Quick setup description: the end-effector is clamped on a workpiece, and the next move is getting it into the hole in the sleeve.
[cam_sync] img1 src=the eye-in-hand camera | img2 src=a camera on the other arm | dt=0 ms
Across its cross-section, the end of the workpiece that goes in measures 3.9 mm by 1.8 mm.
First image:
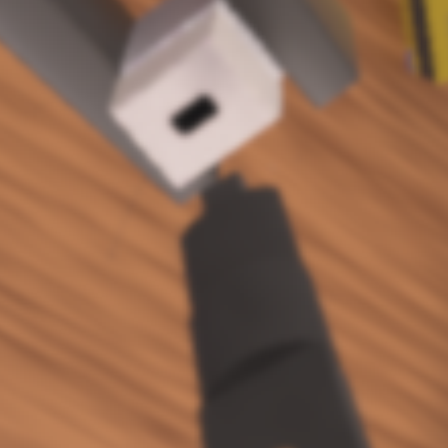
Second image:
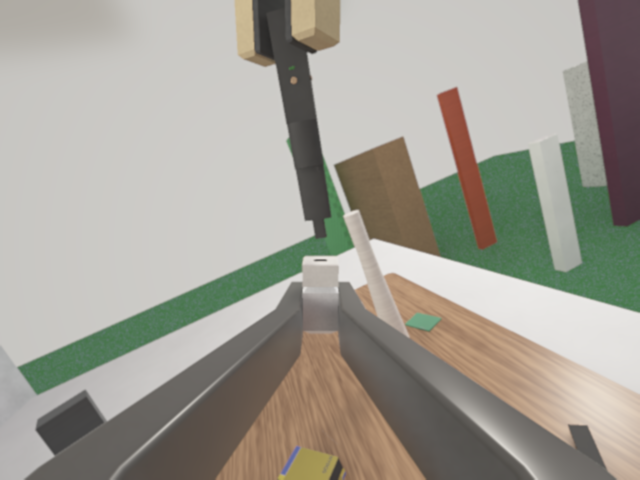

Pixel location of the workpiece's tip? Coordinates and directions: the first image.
(222, 188)
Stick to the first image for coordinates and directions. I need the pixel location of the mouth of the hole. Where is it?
(194, 115)
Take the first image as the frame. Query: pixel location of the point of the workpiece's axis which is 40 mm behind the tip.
(280, 428)
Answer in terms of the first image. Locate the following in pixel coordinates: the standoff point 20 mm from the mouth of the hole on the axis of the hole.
(175, 223)
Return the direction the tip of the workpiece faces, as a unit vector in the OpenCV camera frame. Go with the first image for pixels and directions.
[-0.14, -0.38, 0.91]
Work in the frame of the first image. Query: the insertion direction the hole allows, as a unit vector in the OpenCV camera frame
[0.00, -0.46, 0.89]
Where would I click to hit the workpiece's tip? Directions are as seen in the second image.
(321, 237)
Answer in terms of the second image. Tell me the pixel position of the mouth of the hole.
(320, 260)
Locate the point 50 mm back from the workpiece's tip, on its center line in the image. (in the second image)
(293, 69)
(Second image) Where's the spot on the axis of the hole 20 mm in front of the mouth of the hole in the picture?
(320, 195)
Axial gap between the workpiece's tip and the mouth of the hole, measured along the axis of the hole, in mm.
6.2 mm
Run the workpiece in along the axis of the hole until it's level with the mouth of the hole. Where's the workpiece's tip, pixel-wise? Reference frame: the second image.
(321, 256)
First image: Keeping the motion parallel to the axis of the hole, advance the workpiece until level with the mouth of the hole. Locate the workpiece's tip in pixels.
(226, 156)
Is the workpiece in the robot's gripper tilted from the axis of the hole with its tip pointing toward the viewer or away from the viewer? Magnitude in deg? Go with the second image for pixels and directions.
Toward, 1°
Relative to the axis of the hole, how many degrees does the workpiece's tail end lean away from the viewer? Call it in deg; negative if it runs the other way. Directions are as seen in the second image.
+1
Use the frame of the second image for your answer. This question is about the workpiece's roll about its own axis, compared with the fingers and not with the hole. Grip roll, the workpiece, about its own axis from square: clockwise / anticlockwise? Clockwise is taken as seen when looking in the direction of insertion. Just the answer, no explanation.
Anticlockwise
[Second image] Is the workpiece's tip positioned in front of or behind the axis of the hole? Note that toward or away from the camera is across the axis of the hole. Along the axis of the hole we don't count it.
Behind
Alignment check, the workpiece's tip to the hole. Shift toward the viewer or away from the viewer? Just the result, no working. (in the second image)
Toward
